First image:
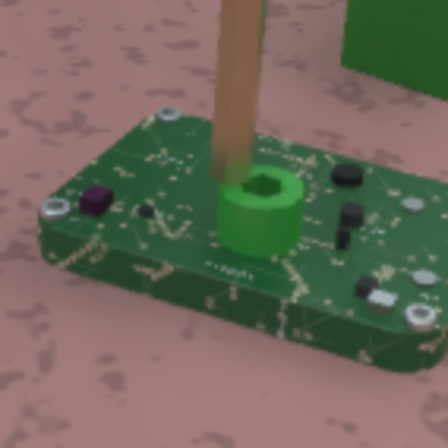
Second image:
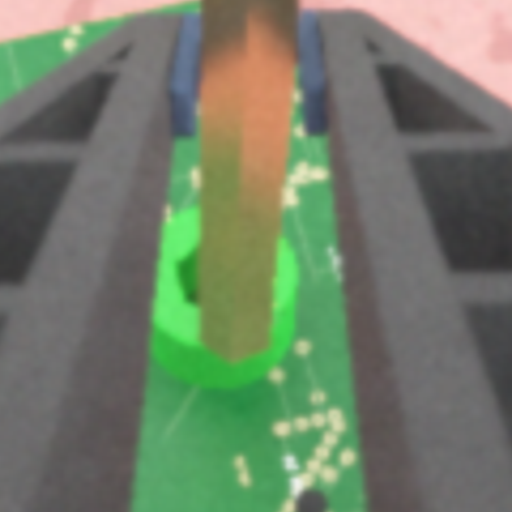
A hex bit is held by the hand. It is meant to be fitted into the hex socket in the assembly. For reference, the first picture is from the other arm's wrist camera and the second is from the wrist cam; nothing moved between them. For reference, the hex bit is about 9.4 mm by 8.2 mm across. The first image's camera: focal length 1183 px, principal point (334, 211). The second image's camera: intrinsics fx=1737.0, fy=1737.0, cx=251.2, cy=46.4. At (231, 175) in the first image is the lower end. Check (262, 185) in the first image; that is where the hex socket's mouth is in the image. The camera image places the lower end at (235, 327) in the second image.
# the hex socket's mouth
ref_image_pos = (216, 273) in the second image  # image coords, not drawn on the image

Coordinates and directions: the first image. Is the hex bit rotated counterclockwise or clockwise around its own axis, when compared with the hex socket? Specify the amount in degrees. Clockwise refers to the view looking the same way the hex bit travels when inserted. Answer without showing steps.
clockwise, 20°
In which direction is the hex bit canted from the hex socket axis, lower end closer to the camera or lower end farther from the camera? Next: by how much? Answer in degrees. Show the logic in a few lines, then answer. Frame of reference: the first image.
If it were straight, the hex bit would be seen about 60° from end-on
It's seen about 57° from end-on
Its back end leans 60 - 57 = 3° closer to the camera, so its lower end points farther from the camera
Answer: farther, 3°
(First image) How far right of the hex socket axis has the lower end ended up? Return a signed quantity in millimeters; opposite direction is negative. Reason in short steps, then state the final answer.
Lower end at (231, 175), hex socket at (262, 185)
Gap along the axis ≈ 0.4 mm
Pushed straight in, it lands at (230, 177)
Its miss has a component of 32.3 px left
Scale that way ≈ 4.68 px/mm
Offset = 32.3 / 4.68 = 6.9 mm
Answer: -6.9
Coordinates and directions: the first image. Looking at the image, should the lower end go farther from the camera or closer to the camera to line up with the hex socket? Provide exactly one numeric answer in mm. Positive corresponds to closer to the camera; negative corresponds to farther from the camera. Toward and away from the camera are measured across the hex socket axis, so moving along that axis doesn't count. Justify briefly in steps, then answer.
The first image: lower end at (231, 175), hex socket at (262, 185)
The second image: lower end at (235, 327), hex socket at (216, 273)
Let g be the gap along the axis, d the offset away from the first image's camera, and s the offset to the right in the first image
s ≈ -6.9 mm
In the first image it looks 1.5 mm out along the axis: 0.87 g + 0.5 d + 0.01 s = 1.5
In the second image it looks 1.8 mm across the axis (right is positive): -0.83 d - 0.56 s = 1.8
Solving: g = 0.4 mm, d = 2.5 mm
Answer: 2.5
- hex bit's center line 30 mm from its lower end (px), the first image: (240, 50)
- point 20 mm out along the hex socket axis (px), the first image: (269, 100)
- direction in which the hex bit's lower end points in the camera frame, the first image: [-0.11, 0.82, 0.56]
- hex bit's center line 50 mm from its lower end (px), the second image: (248, 74)
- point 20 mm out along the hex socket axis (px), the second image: (212, 190)
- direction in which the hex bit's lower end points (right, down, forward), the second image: [-0.03, 0.59, 0.81]
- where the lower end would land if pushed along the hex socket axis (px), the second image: (235, 329)
